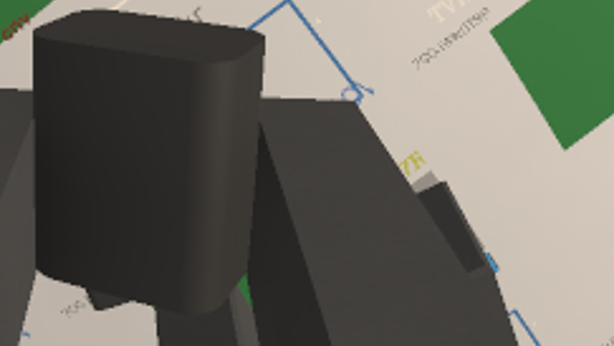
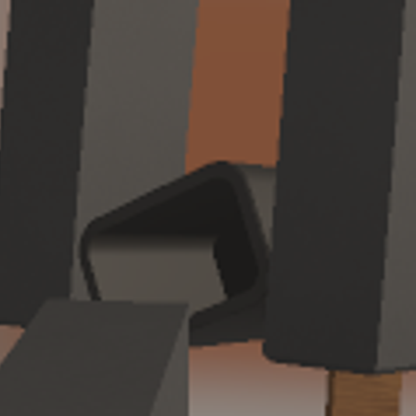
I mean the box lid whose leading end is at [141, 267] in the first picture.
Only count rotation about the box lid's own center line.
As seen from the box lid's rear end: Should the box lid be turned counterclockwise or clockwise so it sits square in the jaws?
counterclockwise
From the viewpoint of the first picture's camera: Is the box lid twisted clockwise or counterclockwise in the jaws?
clockwise
